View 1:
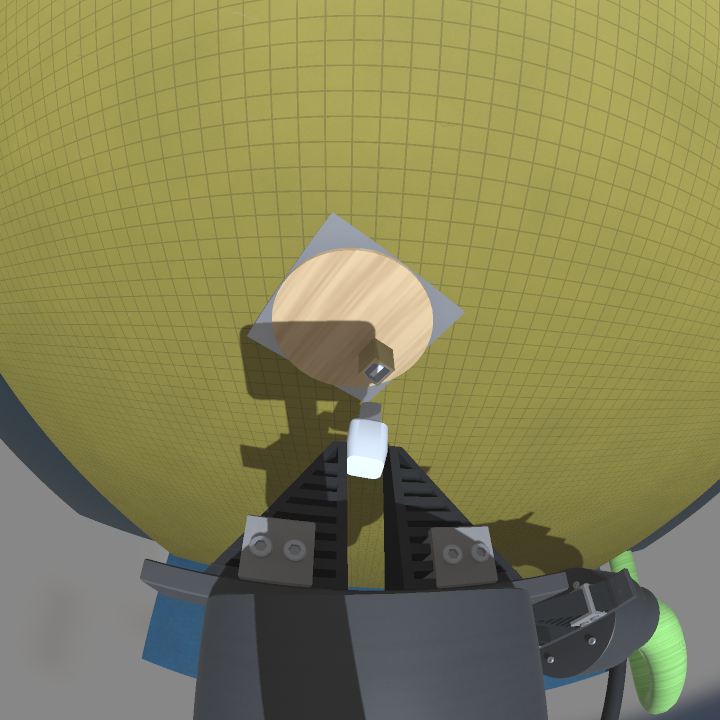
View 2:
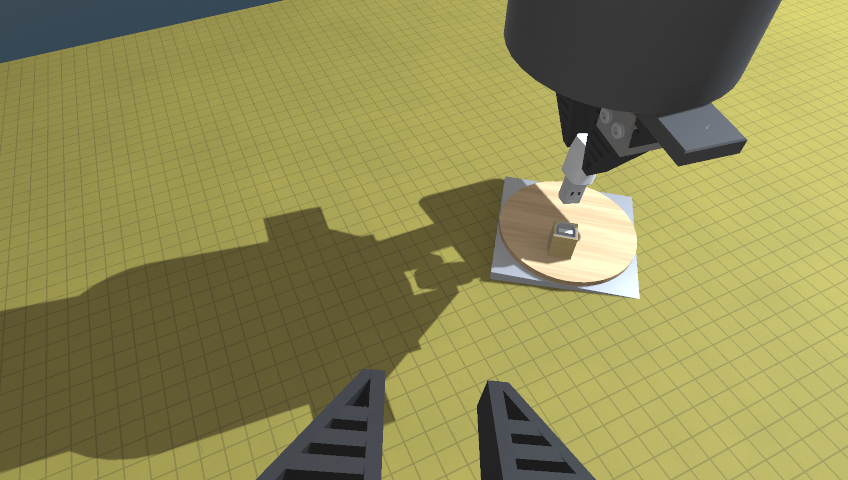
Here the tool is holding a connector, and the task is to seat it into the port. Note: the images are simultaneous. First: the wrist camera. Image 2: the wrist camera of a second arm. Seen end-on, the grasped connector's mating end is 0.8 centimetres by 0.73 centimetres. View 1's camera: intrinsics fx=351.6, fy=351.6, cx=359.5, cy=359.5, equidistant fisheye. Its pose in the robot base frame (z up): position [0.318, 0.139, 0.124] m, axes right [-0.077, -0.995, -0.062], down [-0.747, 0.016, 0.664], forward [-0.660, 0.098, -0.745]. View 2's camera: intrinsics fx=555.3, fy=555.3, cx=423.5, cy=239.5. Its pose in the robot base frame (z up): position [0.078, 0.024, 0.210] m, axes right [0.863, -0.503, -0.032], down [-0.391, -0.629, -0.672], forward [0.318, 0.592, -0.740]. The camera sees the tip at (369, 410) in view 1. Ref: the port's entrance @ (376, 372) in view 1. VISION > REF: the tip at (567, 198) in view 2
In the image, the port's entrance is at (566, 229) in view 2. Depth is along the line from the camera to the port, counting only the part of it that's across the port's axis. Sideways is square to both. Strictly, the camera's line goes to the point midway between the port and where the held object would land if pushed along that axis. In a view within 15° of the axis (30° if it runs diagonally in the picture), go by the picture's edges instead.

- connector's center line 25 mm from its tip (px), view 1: (365, 456)
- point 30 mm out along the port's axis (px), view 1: (378, 428)
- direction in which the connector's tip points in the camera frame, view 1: [0.08, -0.48, 0.87]
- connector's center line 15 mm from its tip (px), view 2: (578, 170)
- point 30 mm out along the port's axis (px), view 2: (582, 182)
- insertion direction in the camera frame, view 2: [-0.05, 0.66, 0.75]
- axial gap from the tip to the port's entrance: 18.6 mm
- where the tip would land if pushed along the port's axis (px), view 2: (557, 227)
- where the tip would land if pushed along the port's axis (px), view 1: (369, 377)

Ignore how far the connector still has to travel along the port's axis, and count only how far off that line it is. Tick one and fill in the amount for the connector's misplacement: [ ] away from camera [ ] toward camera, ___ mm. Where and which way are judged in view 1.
Away from camera, 2.6 mm

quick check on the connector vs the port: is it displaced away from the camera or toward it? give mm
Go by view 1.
away from the camera, 2.6 mm

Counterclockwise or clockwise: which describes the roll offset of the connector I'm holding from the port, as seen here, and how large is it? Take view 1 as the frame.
Counterclockwise, 27°.

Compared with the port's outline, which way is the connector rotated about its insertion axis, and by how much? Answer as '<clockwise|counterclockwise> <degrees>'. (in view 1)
counterclockwise 27

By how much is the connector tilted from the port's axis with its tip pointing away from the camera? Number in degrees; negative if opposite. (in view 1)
9

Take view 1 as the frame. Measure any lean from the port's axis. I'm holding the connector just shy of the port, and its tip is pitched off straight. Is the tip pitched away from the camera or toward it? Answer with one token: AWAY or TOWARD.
AWAY
